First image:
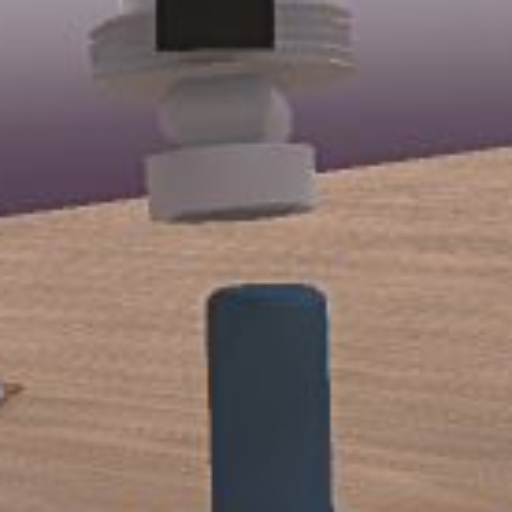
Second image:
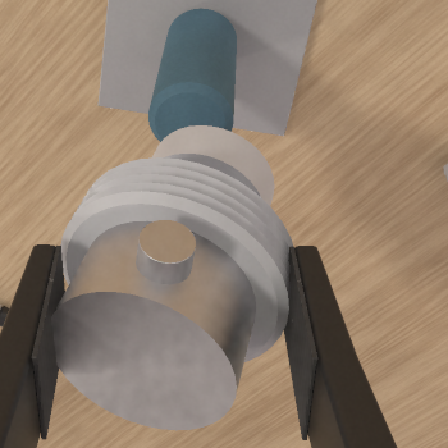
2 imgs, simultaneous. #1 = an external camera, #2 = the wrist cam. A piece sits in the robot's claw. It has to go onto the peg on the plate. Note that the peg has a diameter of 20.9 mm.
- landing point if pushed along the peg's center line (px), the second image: (215, 141)
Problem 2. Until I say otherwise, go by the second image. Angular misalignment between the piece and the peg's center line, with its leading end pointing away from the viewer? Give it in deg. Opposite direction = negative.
-3
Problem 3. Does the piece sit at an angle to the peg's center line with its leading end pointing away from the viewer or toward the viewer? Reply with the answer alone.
toward
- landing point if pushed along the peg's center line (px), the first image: (236, 294)
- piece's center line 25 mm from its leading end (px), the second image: (181, 255)
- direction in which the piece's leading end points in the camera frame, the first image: [0.06, 0.99, -0.10]
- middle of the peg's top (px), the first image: (265, 289)
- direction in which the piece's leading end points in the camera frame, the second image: [0.28, -0.48, 0.83]
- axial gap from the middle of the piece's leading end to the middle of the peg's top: 13.9 mm
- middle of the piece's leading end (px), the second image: (212, 176)
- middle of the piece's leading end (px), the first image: (233, 214)
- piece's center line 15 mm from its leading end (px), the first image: (226, 128)
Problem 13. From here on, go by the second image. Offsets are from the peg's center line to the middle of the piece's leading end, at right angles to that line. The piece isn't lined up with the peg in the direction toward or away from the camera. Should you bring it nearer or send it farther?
Nearer
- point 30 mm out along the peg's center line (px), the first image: (260, 117)
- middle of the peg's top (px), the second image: (190, 123)
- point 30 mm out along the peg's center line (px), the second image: (178, 203)
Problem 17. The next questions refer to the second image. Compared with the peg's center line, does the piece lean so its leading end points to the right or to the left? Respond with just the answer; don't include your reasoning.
right
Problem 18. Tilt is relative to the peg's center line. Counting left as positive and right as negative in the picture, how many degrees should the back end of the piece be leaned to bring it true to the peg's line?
-11°
